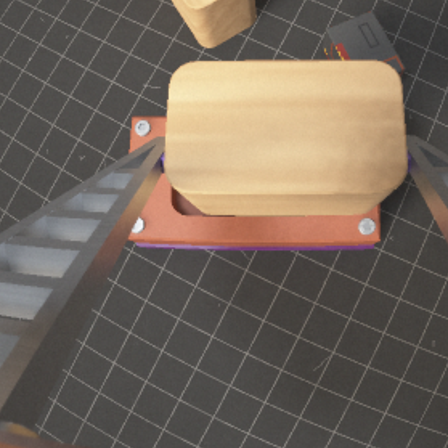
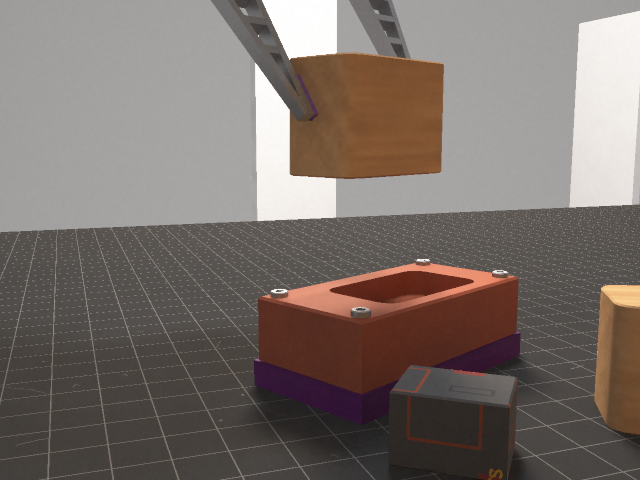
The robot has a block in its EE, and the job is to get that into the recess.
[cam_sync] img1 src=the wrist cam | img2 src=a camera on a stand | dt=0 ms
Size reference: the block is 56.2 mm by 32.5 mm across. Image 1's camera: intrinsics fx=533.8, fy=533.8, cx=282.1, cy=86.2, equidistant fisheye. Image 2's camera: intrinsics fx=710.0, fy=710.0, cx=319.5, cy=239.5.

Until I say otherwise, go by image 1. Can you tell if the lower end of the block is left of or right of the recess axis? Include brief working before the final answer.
Lower end at [285, 162], recess at [244, 173]
Gap along the axis ≈ 43.8 mm
Pushed straight in, it lands at [286, 187]
Its miss has a component of 41.5 px right
Scale that way ≈ 2.6 px/mm
Offset = 41.5 / 2.6 = 16.0 mm
Answer: Right
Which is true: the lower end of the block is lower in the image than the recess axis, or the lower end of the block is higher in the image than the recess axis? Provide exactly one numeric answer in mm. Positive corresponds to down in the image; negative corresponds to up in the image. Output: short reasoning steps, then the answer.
Lower end at [285, 162], recess at [244, 173]
Gap along the axis ≈ 43.8 mm
Pushed straight in, it lands at [286, 187]
Its miss has a component of 13.9 px down in the image
Scale that way ≈ 2.55 px/mm
Offset = 13.9 / 2.55 = 5.5 mm
Answer: 5.5
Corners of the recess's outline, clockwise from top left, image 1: [174, 131], [318, 131], [319, 216], [169, 215]
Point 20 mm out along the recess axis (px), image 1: [240, 162]
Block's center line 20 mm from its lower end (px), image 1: [285, 146]
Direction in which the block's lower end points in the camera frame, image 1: [0.01, 0.36, 0.93]
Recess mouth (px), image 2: [403, 285]
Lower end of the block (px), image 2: [367, 173]
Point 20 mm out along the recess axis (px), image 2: [404, 234]
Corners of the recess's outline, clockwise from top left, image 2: [321, 290], [413, 269], [481, 280], [391, 305]
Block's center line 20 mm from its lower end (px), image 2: [368, 119]
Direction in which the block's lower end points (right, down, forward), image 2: [0.00, 0.99, 0.15]
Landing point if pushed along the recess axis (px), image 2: [366, 289]
